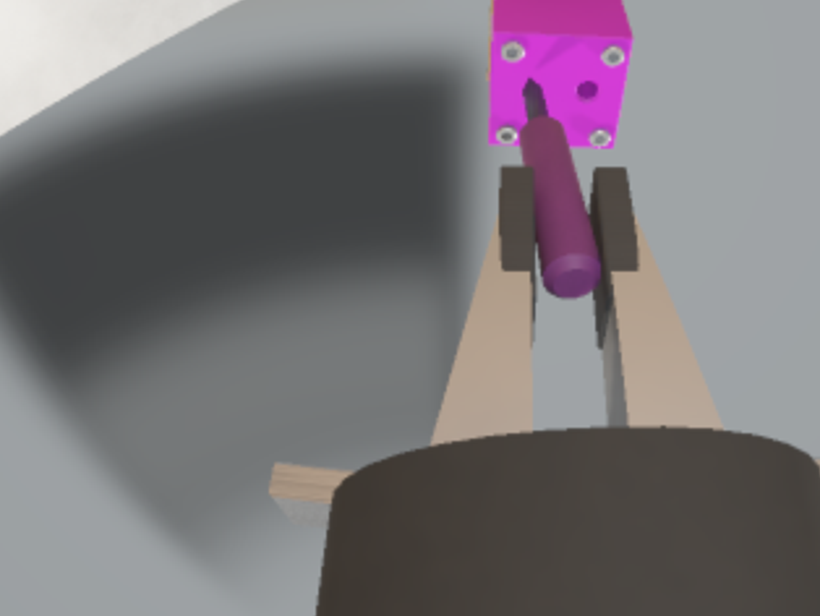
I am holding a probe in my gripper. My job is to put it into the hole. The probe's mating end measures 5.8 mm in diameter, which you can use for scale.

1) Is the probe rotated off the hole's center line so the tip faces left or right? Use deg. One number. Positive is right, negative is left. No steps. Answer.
-5
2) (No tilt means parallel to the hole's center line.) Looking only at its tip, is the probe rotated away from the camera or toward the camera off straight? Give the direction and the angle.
Away from the camera, 7°
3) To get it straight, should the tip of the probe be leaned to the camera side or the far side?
Lean it 7° to the camera side.
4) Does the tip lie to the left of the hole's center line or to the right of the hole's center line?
left
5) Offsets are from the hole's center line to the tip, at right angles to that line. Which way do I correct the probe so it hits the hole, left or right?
right
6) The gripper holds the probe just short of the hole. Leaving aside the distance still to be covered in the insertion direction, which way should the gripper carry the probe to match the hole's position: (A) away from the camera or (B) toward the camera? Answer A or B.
A
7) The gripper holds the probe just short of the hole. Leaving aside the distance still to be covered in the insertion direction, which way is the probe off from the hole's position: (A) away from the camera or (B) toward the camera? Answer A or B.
B
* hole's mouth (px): [587, 91]
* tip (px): [529, 78]
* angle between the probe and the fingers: 10°
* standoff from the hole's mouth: 1.9 mm
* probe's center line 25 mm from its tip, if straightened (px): [532, 132]
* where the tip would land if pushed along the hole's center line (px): [529, 74]
